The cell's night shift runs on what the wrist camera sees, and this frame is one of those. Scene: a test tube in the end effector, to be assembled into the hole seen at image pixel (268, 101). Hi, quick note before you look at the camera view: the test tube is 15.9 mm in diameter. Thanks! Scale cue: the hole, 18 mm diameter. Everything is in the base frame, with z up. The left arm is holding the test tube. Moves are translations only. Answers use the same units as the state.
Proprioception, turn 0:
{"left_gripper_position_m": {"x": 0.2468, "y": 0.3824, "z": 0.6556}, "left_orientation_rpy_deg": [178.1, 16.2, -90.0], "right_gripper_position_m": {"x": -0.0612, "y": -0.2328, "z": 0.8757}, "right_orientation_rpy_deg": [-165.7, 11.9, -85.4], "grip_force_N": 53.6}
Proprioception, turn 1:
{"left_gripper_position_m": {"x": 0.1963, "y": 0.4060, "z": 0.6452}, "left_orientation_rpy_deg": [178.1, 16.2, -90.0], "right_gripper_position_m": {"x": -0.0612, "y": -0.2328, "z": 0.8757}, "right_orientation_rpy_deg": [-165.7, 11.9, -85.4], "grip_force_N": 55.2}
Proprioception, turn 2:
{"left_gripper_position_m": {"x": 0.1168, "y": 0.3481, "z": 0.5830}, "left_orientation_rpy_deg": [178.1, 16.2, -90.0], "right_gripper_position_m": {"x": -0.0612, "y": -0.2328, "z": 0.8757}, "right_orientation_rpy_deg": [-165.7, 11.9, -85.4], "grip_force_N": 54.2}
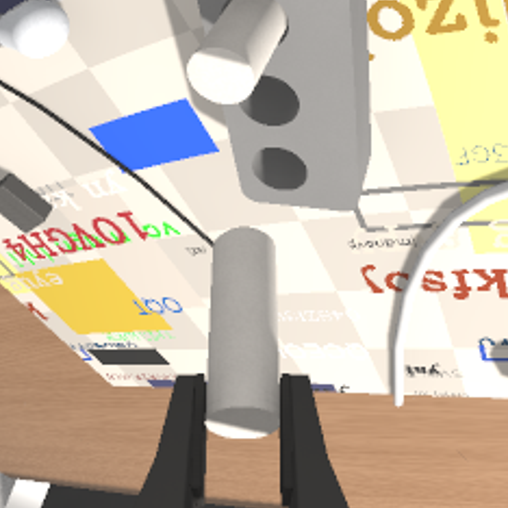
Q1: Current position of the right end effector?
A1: {"x": -0.0612, "y": -0.2328, "z": 0.8757}

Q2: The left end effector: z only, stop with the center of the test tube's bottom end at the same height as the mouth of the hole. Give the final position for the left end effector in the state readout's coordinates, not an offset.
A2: {"x": 0.1168, "y": 0.3481, "z": 0.5404}

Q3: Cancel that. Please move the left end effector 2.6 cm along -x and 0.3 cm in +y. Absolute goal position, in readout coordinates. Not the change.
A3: {"x": 0.0908, "y": 0.3511, "z": 0.5830}

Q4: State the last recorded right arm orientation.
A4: [-165.7, 11.9, -85.4]
